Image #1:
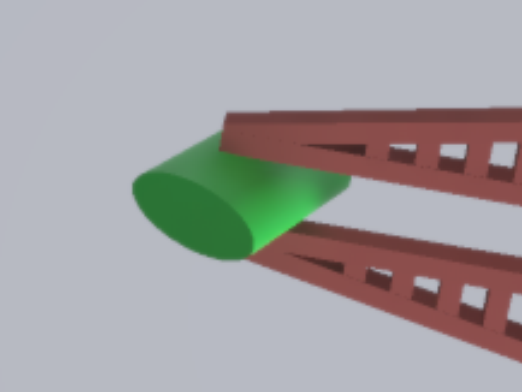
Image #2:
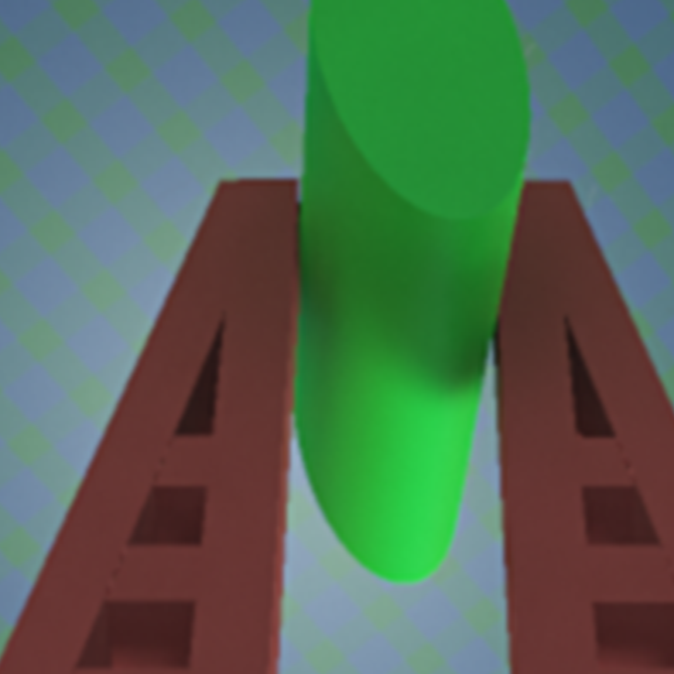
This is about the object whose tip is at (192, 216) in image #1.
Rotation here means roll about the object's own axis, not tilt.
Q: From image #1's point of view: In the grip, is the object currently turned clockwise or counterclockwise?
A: Clockwise

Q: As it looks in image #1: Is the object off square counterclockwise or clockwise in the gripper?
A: Clockwise
